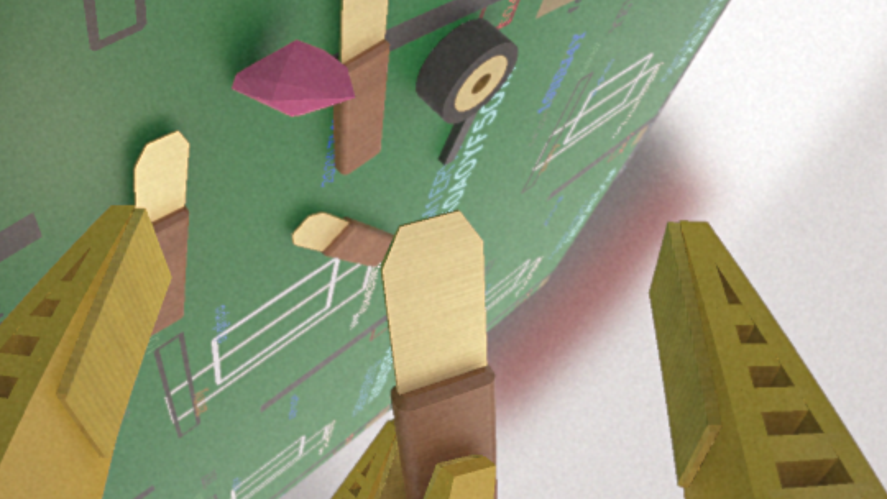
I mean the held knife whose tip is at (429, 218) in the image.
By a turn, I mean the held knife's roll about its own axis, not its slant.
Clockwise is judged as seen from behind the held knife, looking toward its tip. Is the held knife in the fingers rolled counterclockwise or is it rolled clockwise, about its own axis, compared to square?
Counterclockwise

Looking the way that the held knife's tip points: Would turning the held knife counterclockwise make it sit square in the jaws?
No

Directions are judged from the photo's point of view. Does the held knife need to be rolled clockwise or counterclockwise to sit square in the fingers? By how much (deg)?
18° counterclockwise

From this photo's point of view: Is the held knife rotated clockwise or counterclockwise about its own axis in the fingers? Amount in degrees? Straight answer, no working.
18° clockwise
